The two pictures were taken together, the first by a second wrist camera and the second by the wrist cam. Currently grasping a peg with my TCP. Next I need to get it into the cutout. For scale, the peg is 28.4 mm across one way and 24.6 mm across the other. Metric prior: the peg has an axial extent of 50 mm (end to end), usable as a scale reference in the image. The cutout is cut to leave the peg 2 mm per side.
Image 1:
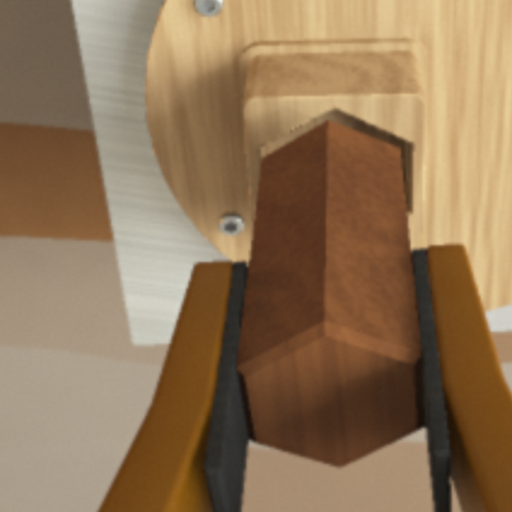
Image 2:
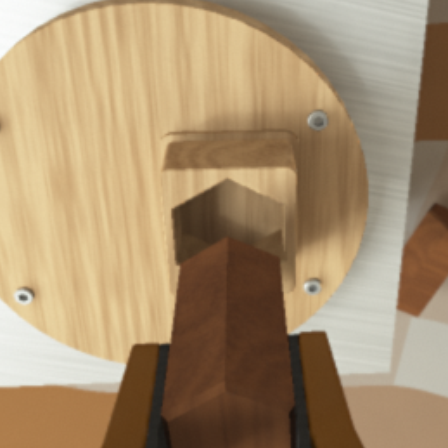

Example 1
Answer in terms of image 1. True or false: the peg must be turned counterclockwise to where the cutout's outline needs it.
False

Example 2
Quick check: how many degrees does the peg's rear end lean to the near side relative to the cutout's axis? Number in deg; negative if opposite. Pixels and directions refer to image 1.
0

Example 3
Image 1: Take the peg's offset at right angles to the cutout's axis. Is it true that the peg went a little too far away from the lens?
No
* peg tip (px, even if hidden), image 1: (334, 181)
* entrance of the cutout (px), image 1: (336, 181)
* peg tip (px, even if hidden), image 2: (232, 281)
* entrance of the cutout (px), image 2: (230, 235)
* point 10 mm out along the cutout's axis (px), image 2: (230, 257)
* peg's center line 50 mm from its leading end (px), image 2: (231, 441)
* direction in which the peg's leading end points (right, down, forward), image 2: [-0.05, -0.46, 0.88]
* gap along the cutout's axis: 9.8 mm
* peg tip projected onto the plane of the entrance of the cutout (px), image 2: (232, 259)
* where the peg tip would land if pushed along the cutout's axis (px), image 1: (334, 150)

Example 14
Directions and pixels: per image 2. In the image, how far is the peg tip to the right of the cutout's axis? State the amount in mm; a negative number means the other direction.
+0.5

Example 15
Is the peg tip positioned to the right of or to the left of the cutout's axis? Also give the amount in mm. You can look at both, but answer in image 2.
right, 0.5 mm
